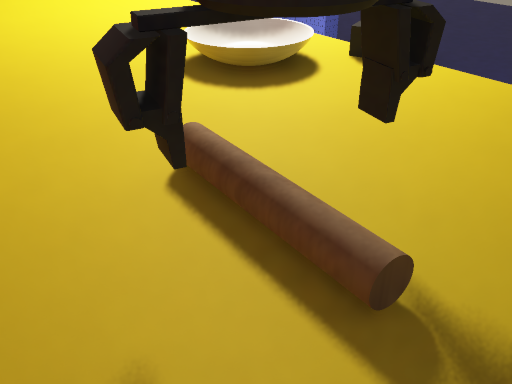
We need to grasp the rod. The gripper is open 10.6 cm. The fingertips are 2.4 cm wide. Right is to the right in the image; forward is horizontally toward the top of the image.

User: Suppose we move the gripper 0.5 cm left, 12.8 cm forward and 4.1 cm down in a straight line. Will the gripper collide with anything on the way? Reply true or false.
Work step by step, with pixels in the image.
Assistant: Path of the gripper's tip: (282, 133) to (266, 113)
Height above the table: 5.1 cm to 1.1 cm
After 8.5 cm, a finger hits the rod at (187, 126).
Answer: true
